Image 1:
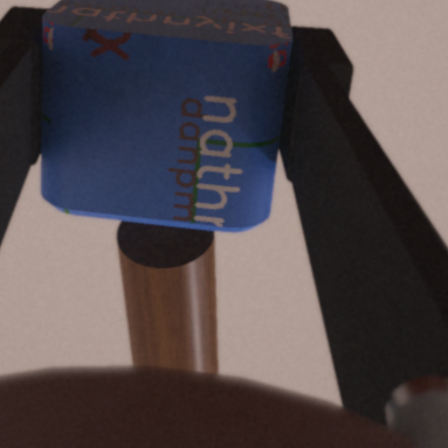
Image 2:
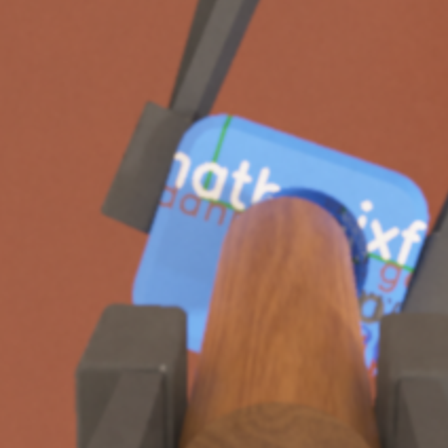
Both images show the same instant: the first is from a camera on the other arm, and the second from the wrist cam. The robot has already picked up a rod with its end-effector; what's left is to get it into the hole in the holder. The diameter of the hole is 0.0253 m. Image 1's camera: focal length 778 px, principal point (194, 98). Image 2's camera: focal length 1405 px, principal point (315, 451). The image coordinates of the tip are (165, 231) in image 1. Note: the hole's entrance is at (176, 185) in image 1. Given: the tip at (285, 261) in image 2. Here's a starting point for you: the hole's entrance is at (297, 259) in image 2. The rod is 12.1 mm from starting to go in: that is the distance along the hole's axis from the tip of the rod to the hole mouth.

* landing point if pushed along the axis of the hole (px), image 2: (285, 264)
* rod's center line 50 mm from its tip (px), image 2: (282, 351)
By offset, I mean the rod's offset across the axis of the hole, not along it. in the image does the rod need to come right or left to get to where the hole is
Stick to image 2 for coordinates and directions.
right
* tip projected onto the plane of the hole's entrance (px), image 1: (169, 182)
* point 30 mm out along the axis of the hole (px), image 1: (167, 305)
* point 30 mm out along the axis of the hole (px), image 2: (297, 251)
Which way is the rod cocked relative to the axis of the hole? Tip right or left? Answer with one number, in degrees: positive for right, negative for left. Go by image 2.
0
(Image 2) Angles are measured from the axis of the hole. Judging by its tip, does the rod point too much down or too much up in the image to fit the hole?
up
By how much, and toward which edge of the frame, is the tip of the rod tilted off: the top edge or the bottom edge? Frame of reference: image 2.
16° toward the top edge
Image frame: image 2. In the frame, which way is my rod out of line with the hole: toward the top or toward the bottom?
bottom
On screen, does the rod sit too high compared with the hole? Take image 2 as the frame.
No
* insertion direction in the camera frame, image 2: [-0.01, -0.09, 1.00]
